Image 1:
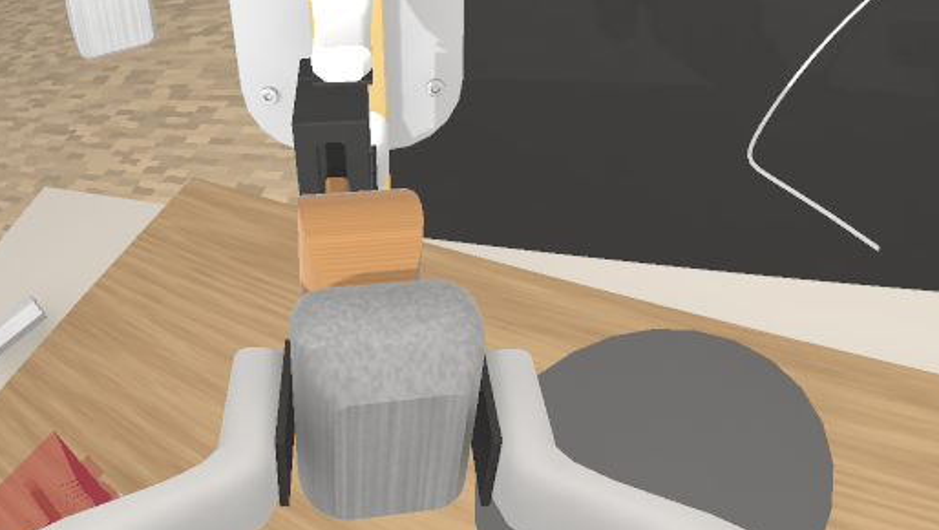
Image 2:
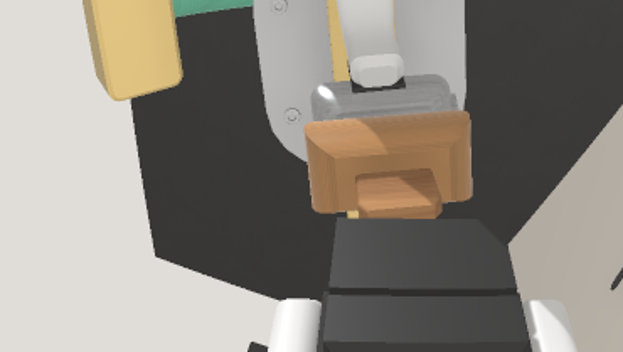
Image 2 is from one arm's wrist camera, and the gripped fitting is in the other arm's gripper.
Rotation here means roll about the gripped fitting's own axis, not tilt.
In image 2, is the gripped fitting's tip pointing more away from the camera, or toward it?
Toward
